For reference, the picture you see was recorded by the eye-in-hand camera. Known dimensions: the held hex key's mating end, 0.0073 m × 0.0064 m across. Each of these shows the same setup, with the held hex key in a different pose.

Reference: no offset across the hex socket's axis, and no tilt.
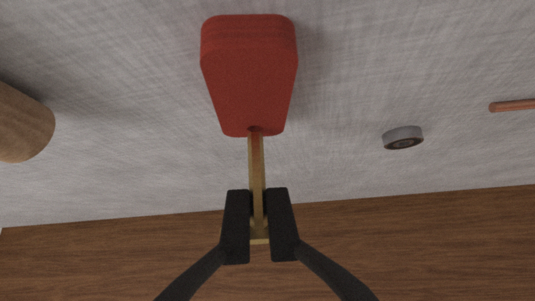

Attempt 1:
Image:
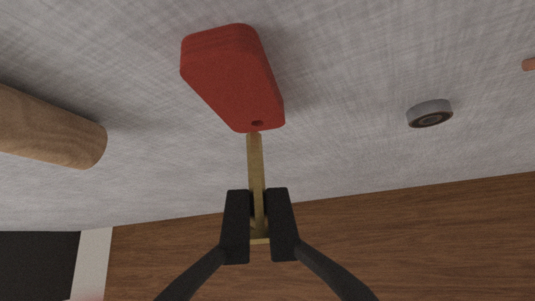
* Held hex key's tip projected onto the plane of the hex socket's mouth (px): (252, 114)
